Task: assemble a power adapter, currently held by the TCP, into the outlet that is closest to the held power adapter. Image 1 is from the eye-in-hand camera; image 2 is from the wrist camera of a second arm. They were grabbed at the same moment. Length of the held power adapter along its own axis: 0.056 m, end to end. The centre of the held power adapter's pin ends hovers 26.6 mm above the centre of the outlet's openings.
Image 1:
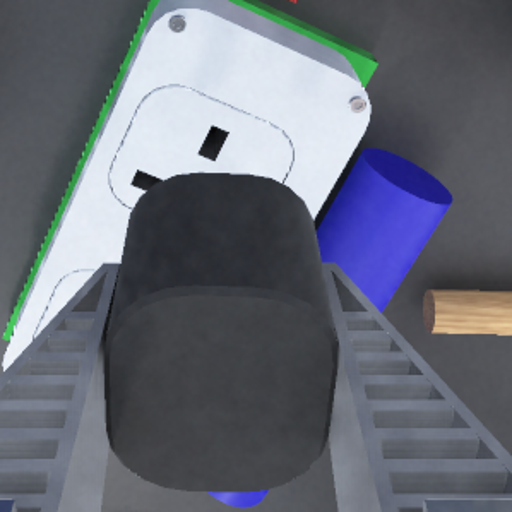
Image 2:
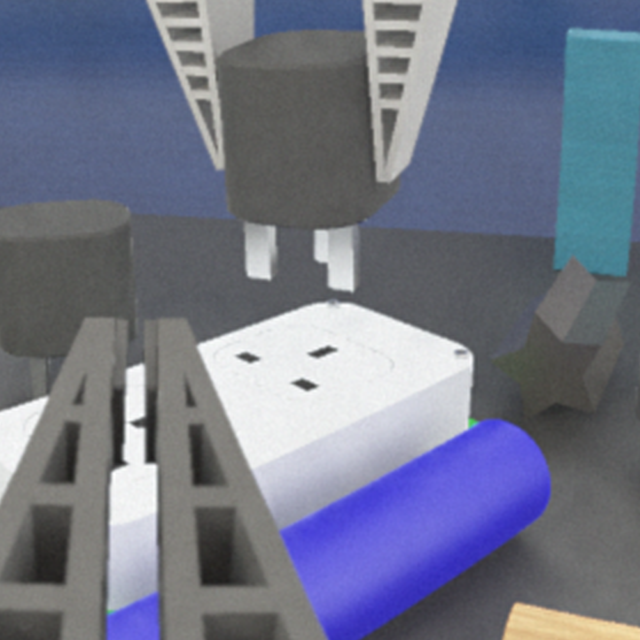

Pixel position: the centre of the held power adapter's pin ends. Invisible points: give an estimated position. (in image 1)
(219, 218)
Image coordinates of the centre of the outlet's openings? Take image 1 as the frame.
(201, 168)
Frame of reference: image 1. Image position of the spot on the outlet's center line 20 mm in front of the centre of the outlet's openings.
(200, 204)
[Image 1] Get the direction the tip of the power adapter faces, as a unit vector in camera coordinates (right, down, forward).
[0.00, -0.45, 0.89]
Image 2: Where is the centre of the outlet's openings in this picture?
(302, 360)
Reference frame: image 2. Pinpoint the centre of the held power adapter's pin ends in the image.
(317, 267)
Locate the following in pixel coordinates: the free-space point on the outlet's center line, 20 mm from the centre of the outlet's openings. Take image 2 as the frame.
(302, 289)
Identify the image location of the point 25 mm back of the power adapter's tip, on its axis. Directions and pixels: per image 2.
(314, 172)
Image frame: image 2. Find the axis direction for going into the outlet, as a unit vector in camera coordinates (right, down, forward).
[0.03, 0.95, 0.30]
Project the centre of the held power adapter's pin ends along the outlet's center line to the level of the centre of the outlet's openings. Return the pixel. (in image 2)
(317, 363)
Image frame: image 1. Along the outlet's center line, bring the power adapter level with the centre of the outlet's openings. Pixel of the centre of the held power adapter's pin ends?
(217, 168)
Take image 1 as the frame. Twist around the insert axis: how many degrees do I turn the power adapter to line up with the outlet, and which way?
23°, clockwise
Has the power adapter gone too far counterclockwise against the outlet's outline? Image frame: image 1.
Yes
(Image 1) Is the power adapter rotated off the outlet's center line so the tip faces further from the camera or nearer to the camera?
nearer
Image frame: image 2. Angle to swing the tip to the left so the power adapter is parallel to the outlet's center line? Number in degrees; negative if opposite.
2
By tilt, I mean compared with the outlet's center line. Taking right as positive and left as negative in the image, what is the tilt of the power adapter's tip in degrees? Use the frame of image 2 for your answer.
2°
